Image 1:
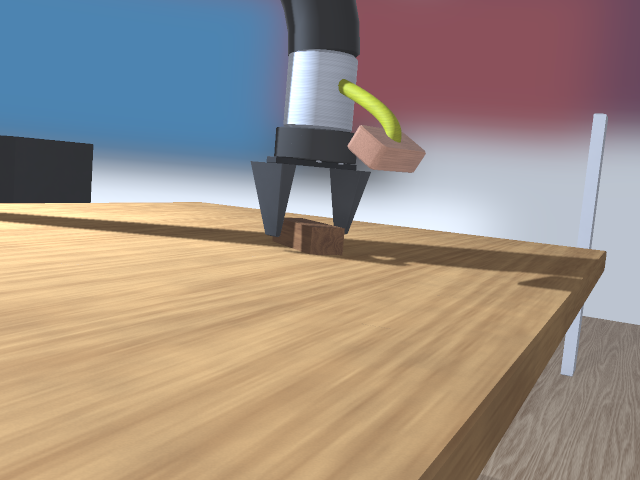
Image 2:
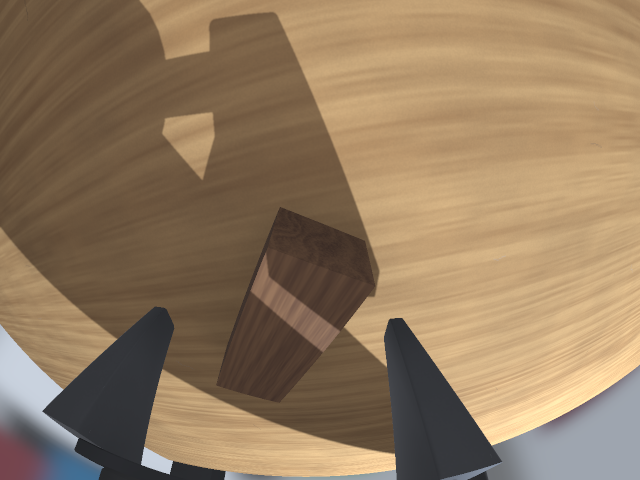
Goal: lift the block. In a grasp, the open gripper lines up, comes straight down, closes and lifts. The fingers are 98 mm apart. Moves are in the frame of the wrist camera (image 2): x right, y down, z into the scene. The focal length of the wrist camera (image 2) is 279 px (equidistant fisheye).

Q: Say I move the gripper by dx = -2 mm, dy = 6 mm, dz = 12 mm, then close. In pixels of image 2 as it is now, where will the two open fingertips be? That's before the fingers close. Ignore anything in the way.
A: (179, 321) and (375, 331)

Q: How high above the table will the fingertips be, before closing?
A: 6 mm

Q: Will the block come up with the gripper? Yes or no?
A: Yes

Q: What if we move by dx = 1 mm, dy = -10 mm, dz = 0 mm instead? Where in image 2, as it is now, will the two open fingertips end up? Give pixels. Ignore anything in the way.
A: (170, 295) and (389, 304)

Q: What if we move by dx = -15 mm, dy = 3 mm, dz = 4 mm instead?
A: (150, 317) and (350, 331)

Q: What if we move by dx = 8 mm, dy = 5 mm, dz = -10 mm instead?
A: (175, 336) and (409, 346)

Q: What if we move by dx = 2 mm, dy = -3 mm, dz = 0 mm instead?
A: (172, 311) and (390, 321)

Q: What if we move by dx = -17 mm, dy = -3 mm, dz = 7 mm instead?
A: (149, 303) and (345, 317)

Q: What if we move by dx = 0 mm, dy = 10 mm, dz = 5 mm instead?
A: (177, 334) and (382, 345)
